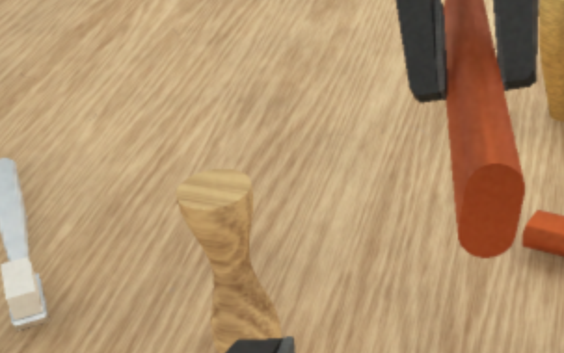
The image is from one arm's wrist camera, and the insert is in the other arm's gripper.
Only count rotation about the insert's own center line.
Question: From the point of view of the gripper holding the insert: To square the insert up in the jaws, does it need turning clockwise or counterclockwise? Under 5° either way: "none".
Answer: clockwise

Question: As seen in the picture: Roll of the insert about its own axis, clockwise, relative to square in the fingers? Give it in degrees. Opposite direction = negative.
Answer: +21

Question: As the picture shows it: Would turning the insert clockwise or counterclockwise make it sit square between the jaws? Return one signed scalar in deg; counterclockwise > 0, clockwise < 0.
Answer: +21
